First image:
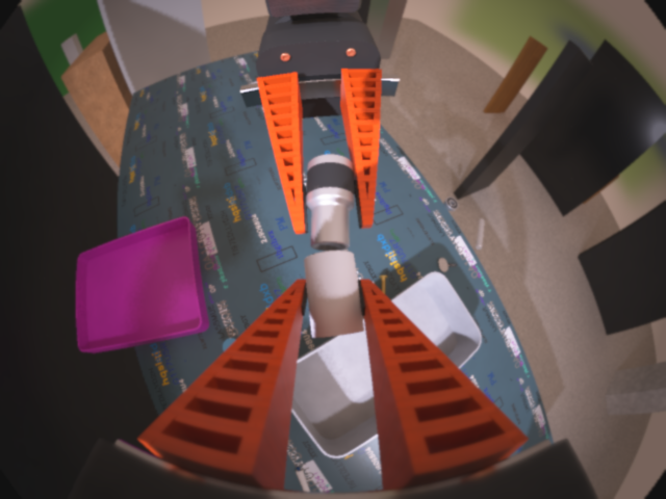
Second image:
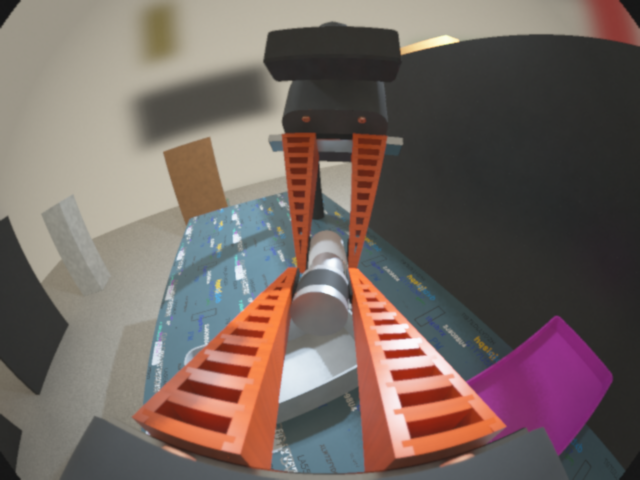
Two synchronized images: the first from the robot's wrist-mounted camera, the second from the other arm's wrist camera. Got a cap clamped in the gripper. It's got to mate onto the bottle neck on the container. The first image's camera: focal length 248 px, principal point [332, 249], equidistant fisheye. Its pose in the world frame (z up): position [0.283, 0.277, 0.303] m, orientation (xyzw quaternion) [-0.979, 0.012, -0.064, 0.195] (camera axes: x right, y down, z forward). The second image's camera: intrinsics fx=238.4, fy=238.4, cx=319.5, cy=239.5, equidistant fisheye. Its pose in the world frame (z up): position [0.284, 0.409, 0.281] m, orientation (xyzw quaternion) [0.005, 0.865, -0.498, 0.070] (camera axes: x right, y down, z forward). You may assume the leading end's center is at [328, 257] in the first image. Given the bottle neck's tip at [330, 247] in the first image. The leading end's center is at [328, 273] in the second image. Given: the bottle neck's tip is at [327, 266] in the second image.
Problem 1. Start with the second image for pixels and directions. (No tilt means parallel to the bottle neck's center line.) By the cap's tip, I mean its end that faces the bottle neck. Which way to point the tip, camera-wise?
Toward the camera.
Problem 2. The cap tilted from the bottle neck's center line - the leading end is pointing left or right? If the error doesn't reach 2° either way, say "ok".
right
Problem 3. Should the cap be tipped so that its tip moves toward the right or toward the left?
Its tip should move toward the left.
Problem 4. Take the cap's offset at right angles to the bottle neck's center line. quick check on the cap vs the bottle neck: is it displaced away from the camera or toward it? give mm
away from the camera, 5.9 mm
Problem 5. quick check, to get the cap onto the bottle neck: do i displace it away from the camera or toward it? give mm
toward the camera, 5.9 mm
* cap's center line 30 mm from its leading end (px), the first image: [337, 329]
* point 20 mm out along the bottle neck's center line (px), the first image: [329, 297]
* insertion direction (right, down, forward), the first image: [0.00, -0.97, 0.23]
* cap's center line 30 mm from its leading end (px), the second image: [326, 247]
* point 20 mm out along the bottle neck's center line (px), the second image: [330, 249]
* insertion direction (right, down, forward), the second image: [-0.11, 0.36, -0.93]
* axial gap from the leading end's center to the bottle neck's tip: 3.2 mm
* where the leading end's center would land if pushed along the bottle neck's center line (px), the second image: [328, 277]
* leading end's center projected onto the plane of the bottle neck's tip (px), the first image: [328, 250]
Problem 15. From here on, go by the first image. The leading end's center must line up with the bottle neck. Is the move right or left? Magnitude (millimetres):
right, 0.5 mm
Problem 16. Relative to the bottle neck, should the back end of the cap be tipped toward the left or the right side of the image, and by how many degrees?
Toward the left side, 7 degrees
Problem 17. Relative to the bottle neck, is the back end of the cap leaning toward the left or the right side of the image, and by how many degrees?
Toward the right side, 7 degrees
